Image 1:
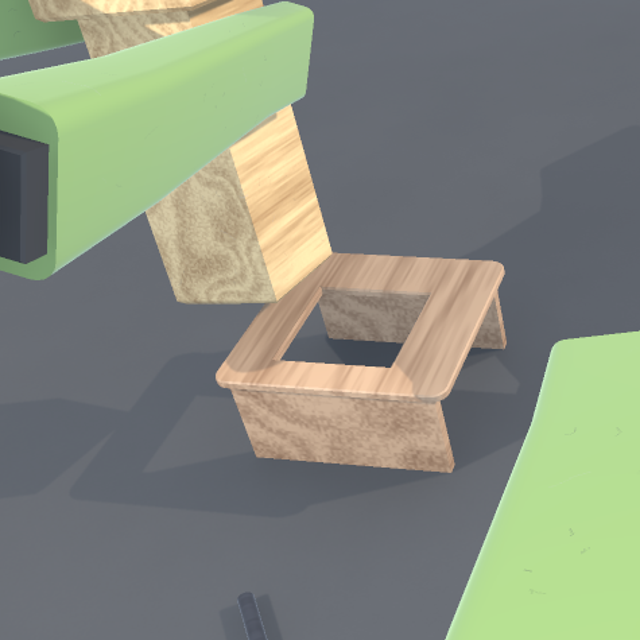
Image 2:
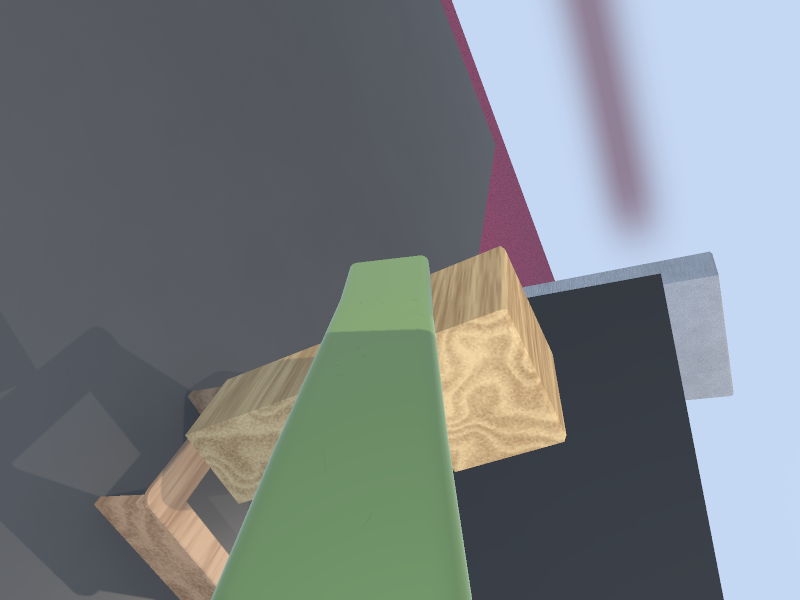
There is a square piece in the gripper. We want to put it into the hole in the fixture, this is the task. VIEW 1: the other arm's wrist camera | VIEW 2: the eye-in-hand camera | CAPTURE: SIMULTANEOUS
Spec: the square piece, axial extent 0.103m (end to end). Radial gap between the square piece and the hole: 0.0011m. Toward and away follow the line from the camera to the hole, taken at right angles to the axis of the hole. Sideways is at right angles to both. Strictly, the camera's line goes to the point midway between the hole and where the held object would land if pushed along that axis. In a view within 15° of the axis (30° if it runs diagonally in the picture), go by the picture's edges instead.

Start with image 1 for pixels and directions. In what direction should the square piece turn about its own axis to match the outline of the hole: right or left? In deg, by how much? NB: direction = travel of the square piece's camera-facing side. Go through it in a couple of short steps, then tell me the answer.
Across its leading end, its midline runs from [214, 281] to [302, 280]
Matched to the hole, that would run from [212, 282] to [304, 279]
So it's rolled about 4° left
Answer: 4° right

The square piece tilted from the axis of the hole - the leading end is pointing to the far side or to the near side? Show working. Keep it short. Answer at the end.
Leading end at [258, 281]
50 mm back along its center line: [197, 88]
If it were straight, that would be at [198, 102]
The difference has a component of 18.0 px to the far side
At about 1.8 px/mm, that's 18.0 / 1.8 = 10.0 mm
Its back end leans asin(10.0 / 50) = 12° that way, so its leading end points to the near side
Answer: near side

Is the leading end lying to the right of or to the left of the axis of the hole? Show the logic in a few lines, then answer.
Leading end at [258, 281], hole at [354, 325]
Gap along the axis ≈ 11.6 mm
Pushed straight in, it lands at [270, 317]
Its miss has a component of 77.8 px left
Scale that way ≈ 3.98 px/mm
Offset = 77.8 / 3.98 = 19.5 mm
Answer: left

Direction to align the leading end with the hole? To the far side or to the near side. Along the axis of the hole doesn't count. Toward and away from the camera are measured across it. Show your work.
Image 1: leading end at [258, 281], hole at [354, 325]
Image 2: leading end at [229, 440], hole at [236, 494]
Let g be the gap along the axis, d the offset away from image 1's camera, and s the offset to the right in image 1
s ≈ -19.5 mm
In image 1 it looks 16.9 mm out along the axis: 0.82 g + 0.57 d + 0.02 s = 16.9
In image 2 it looks -16.6 mm across the axis (down is positive): -0.99 d + 0.16 s = -16.6
Solving: g = 11.6 mm, d = 13.6 mm
Answer: near side
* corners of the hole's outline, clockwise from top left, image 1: [321, 287], [428, 293], [390, 366], [274, 358]
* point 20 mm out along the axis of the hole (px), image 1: [336, 261]
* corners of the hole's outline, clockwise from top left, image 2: [237, 430], [277, 488], [236, 561], [187, 501]
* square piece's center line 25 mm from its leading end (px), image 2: [293, 418]
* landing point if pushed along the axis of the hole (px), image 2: [203, 442]

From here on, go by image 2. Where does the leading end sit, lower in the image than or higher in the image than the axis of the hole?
higher

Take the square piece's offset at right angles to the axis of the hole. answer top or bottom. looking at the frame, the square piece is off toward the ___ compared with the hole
top
